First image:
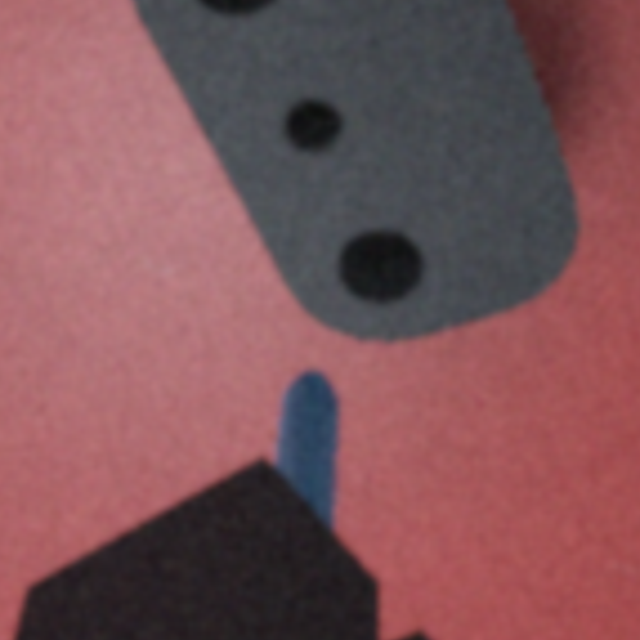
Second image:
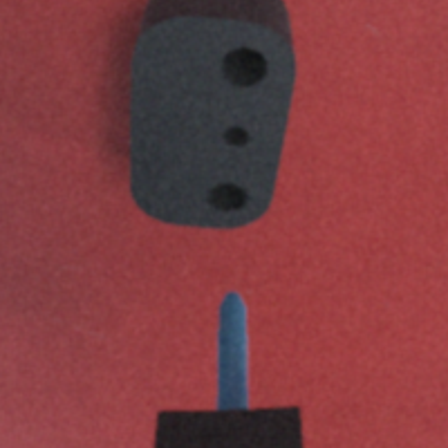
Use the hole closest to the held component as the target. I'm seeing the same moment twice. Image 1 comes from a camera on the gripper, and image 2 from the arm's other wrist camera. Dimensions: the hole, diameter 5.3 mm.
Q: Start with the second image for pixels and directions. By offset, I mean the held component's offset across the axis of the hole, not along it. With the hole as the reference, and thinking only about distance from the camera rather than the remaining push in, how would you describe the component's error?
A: Closer to the camera than the target
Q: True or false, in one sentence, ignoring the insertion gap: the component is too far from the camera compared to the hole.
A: False, it is not too far from the camera.
